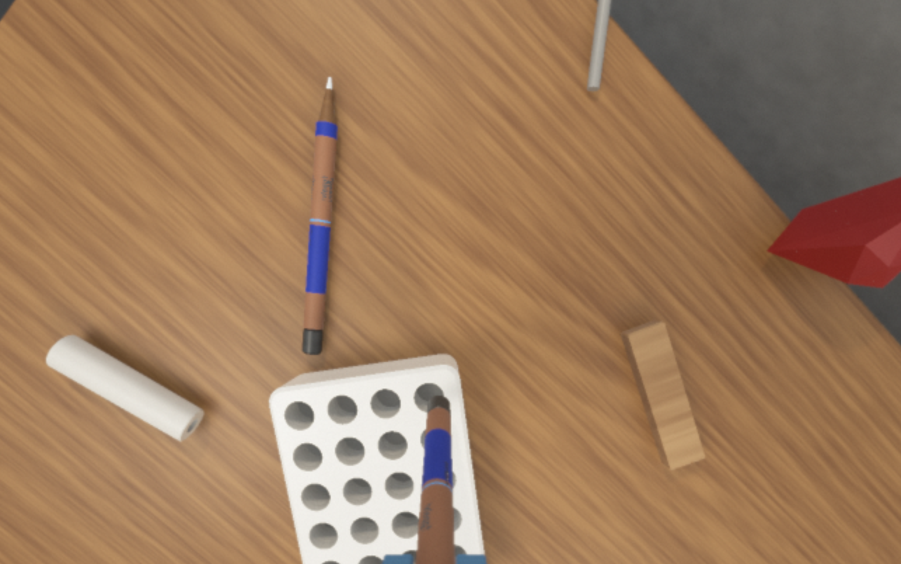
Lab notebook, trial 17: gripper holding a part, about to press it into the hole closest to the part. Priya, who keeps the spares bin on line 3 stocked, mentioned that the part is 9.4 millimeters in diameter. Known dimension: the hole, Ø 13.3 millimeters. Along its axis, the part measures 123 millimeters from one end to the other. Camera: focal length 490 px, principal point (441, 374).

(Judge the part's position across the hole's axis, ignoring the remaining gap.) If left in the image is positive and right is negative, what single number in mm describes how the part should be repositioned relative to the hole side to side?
+4.4 mm
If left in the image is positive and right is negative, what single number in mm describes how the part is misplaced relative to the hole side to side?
-4.4 mm
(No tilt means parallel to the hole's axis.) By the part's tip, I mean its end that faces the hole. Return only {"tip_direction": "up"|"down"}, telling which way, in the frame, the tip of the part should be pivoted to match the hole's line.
{"tip_direction": "down"}
